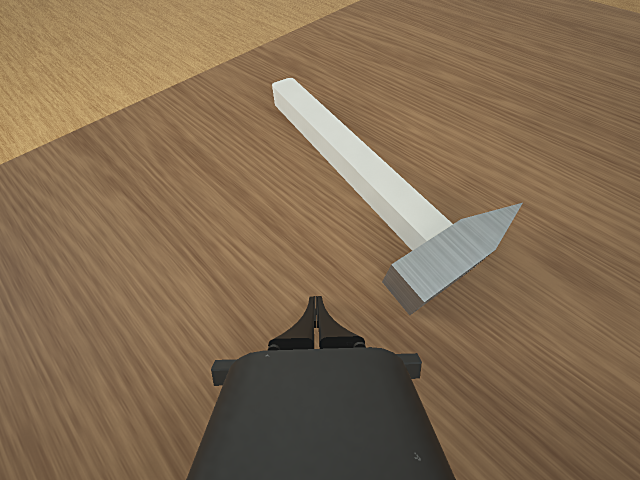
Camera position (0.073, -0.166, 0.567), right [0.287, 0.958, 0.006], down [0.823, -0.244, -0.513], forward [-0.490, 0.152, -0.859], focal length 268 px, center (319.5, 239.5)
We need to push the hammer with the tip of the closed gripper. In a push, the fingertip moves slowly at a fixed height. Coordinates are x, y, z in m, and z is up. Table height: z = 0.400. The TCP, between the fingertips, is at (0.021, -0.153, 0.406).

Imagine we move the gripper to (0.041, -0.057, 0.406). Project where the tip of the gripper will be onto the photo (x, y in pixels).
(468, 286)

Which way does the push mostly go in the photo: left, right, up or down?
right

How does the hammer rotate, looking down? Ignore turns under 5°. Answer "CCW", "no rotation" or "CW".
CCW
